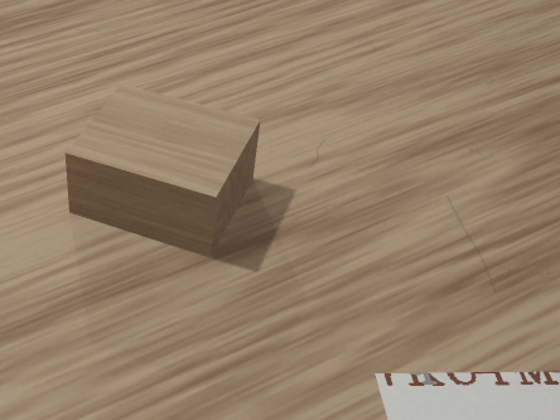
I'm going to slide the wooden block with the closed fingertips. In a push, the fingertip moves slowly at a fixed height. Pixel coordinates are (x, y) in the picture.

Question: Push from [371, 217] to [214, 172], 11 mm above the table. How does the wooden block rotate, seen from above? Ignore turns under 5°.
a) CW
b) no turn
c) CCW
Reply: b
